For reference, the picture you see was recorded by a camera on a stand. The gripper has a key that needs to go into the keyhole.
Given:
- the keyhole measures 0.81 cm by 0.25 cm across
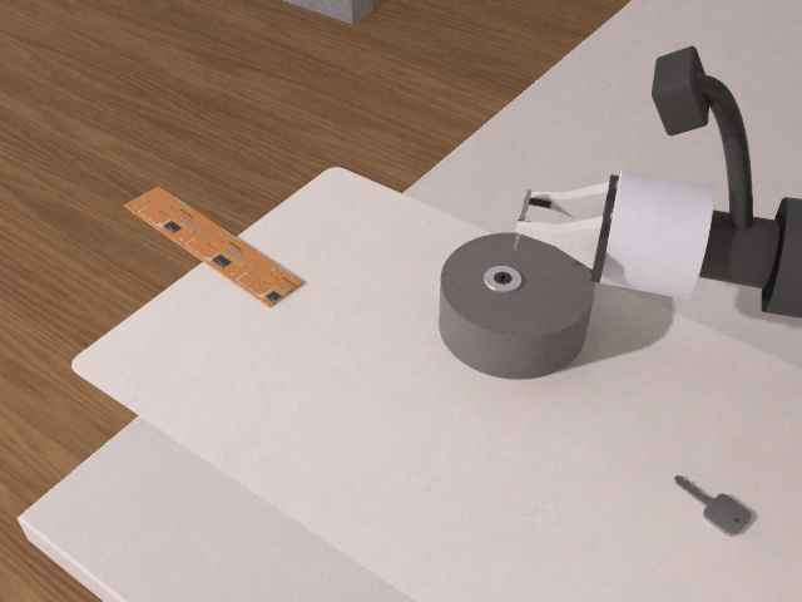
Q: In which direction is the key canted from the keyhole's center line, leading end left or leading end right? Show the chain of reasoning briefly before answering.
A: Leading end at (514,250)
50 mm back along its center line: (527,198)
If it were straight, that would be at (521,193)
The difference has a component of 6.6 px right
At about 1.51 px/mm, that's 6.6 / 1.51 = 4.4 mm
Its back end leans asin(4.4 / 50) = 5° that way, so its leading end points left
Final answer: Left
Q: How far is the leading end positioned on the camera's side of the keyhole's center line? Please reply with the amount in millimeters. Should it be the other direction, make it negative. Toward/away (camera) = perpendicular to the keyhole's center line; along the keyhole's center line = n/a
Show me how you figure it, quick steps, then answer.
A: Leading end at (514,250), keyhole at (502,278)
Gap along the axis ≈ 27.7 mm
Pushed straight in, it lands at (511,279)
Its miss has a component of 0.5 px towards the camera
Scale that way ≈ 0.91 px/mm
Offset = 0.5 / 0.91 = 0.5 mm
Final answer: 0.5
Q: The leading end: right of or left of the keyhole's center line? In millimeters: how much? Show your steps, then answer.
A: Leading end at (514,250), keyhole at (502,278)
Gap along the axis ≈ 27.7 mm
Pushed straight in, it lands at (511,279)
Its miss has a component of 8.4 px right
Scale that way ≈ 1.38 px/mm
Offset = 8.4 / 1.38 = 6.1 mm
Final answer: Right, 6.1 mm
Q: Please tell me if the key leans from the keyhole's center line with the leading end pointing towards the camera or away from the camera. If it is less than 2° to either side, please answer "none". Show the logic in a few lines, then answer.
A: Leading end at (514,250)
50 mm back along its center line: (527,198)
If it were straight, that would be at (521,193)
The difference has a component of 3.6 px towards the camera
At about 0.9 px/mm, that's 3.6 / 0.9 = 4.0 mm
Its back end leans asin(4.0 / 50) = 5° that way, so its leading end points away from the camera
Final answer: Away
